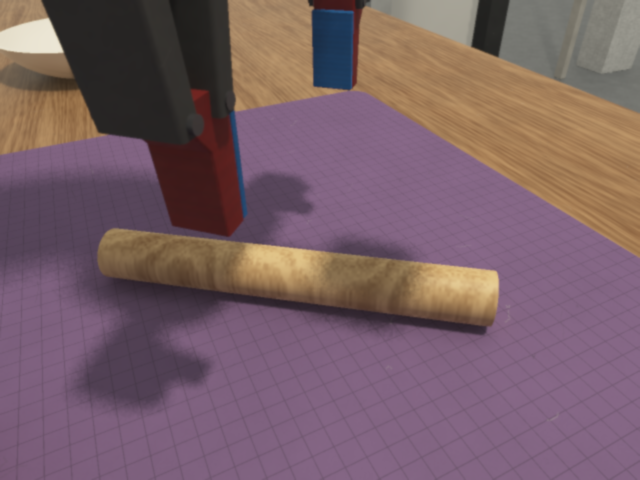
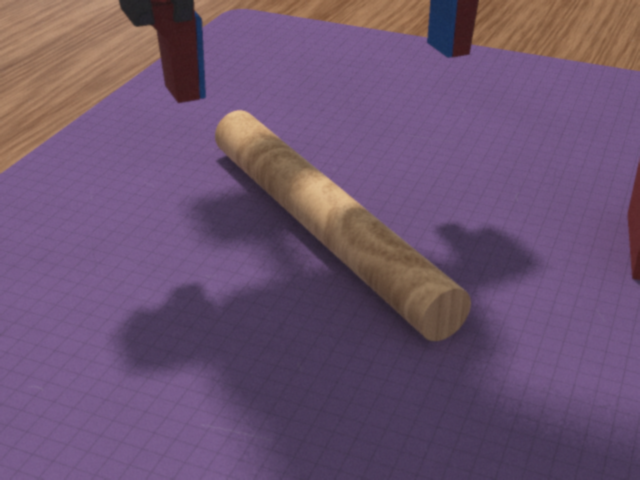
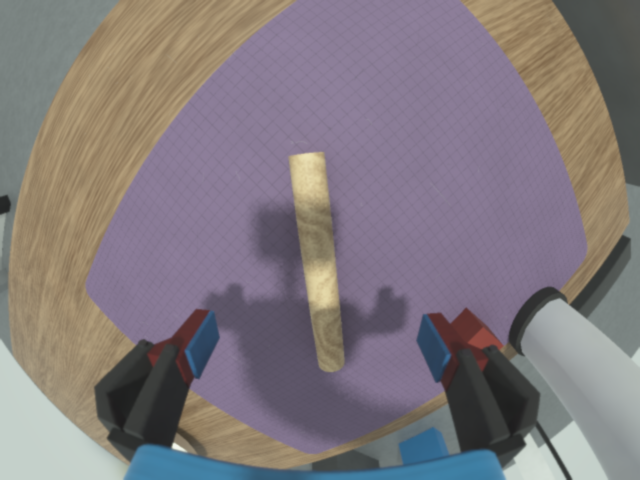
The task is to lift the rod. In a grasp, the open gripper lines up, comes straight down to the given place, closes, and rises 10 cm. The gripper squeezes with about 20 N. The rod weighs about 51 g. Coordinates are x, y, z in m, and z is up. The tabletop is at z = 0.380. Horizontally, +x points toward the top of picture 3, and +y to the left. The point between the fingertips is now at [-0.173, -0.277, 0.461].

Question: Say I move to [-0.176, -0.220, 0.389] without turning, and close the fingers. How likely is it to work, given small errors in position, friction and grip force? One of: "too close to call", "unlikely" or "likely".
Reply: unlikely

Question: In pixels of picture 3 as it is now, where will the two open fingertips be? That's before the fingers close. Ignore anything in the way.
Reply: [187, 271] and [317, 276]

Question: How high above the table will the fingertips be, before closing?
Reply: 0.009 m

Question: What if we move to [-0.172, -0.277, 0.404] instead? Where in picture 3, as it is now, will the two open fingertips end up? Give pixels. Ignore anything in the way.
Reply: [243, 277] and [394, 279]

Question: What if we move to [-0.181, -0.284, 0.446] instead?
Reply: [238, 321] and [419, 322]
